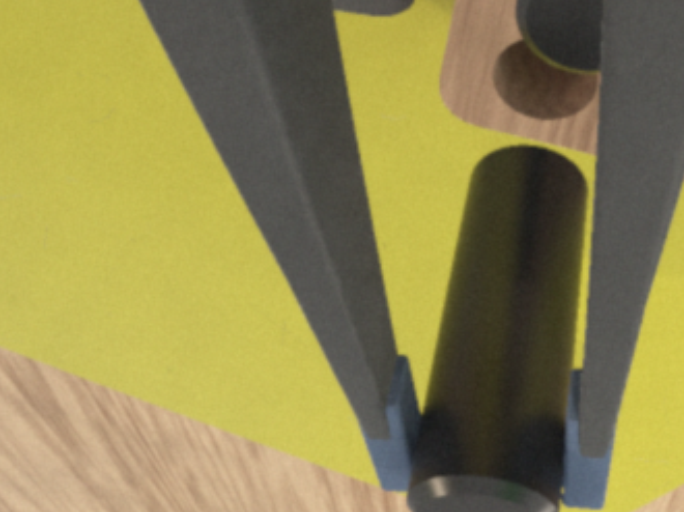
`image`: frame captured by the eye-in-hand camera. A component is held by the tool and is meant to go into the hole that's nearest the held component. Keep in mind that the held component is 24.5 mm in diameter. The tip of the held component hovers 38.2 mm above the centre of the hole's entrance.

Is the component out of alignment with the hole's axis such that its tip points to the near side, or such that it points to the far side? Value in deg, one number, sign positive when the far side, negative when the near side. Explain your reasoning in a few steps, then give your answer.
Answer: If it were straight, the component would be seen about 42° from end-on
It's seen about 43° from end-on
Its rear end leans 43 - 42 = 1° to the far side, so its tip points to the near side
=> -1
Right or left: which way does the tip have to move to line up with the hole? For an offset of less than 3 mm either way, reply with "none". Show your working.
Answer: Tip at [529, 182], hole at [545, 79]
Gap along the axis ≈ 38.2 mm
Pushed straight in, it lands at [545, 79]
Its miss has a component of 0.2 px right
Scale that way ≈ 4.24 px/mm
Offset = 0.2 / 4.24 = 0.0 mm
=> none
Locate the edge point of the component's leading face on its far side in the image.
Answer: [524, 216]
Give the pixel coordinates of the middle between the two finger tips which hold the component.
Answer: [494, 475]
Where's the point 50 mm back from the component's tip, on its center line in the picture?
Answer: [500, 381]
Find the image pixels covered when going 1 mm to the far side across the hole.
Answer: 3.3
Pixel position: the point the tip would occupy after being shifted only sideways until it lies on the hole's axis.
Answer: [529, 182]
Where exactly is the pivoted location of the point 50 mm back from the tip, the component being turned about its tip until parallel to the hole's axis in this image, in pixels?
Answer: [500, 377]
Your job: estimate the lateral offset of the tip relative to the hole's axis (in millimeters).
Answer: 0.1 mm
